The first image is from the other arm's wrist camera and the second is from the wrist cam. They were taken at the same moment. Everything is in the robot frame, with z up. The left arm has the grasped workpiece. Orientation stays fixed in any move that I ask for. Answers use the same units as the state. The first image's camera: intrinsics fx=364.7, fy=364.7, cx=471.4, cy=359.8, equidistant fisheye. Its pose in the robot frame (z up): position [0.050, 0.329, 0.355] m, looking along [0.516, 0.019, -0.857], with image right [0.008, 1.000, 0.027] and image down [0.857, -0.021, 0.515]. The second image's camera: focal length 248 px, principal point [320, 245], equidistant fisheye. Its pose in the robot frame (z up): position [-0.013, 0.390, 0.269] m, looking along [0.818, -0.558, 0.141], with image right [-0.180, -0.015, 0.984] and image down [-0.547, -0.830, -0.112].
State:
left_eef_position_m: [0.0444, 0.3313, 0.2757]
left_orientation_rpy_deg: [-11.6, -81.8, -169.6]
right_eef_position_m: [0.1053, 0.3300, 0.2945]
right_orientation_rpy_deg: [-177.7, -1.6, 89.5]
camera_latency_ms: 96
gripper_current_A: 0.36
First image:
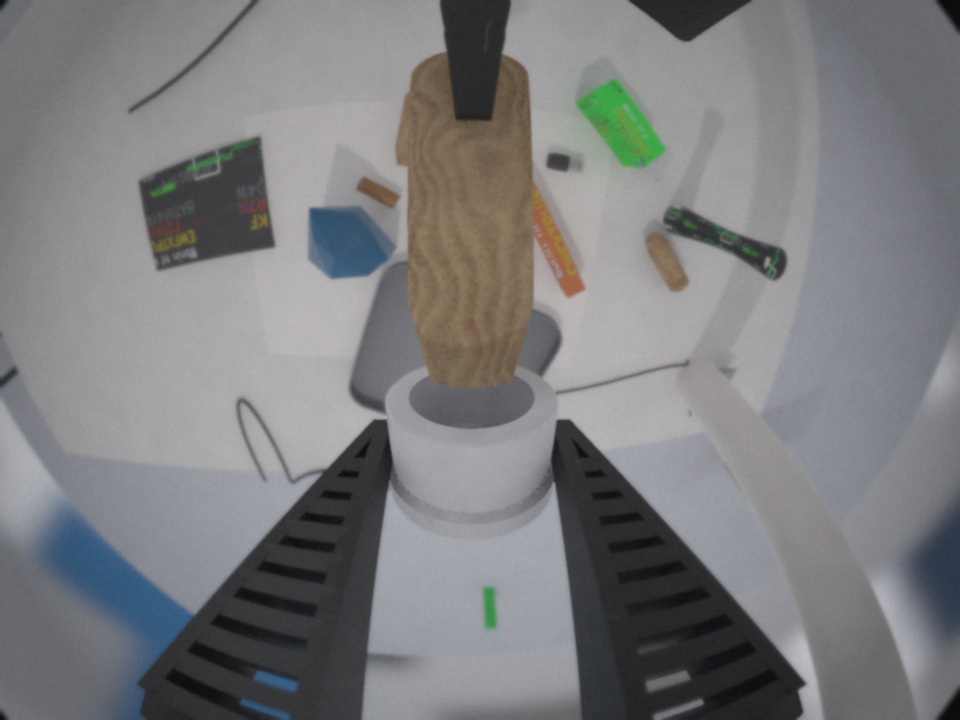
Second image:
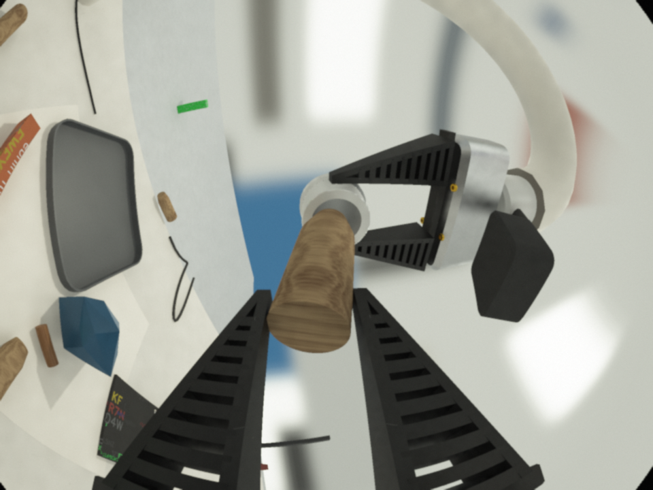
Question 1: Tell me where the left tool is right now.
[0.0444, 0.3313, 0.2757]
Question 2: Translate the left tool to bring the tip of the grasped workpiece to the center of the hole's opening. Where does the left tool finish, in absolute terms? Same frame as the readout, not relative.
[0.0463, 0.3313, 0.2795]
